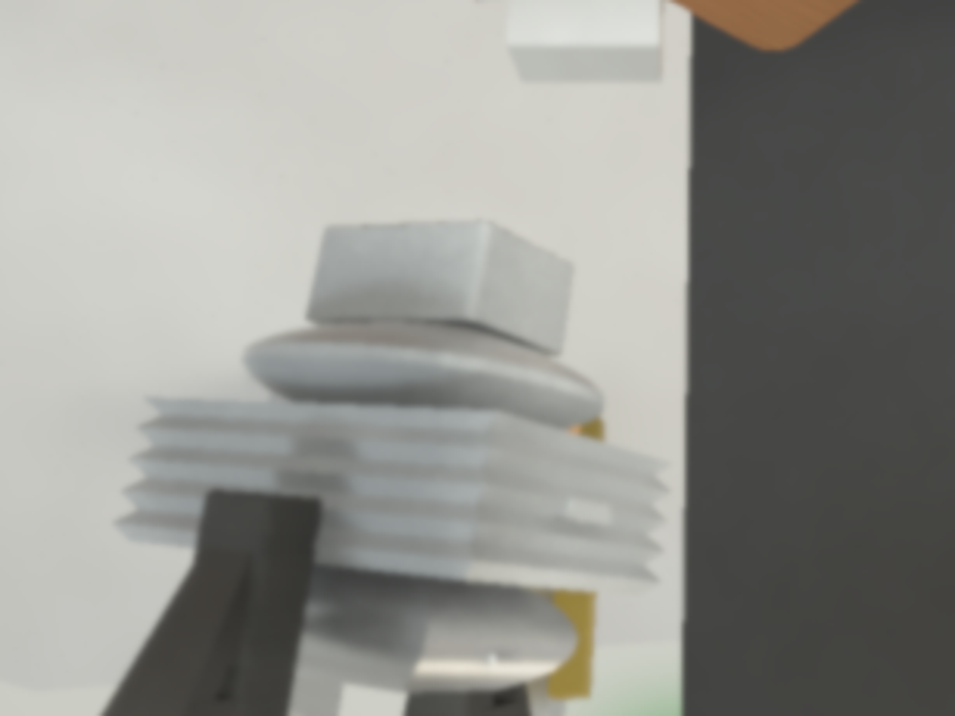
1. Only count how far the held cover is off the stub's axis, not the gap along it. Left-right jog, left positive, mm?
-13.6 mm
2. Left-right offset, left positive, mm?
13.6 mm
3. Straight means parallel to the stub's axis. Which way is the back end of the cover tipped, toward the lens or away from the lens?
Toward the lens
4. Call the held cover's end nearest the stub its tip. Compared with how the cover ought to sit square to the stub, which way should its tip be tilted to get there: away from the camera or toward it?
Toward it
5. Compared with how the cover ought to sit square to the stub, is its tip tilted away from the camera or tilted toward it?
Away from the camera
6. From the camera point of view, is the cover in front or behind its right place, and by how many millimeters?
Behind, 8.7 mm
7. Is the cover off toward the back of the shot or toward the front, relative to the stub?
Toward the back
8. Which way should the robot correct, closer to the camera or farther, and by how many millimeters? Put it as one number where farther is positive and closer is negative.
-8.7 mm
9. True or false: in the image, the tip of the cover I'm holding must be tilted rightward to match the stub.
False
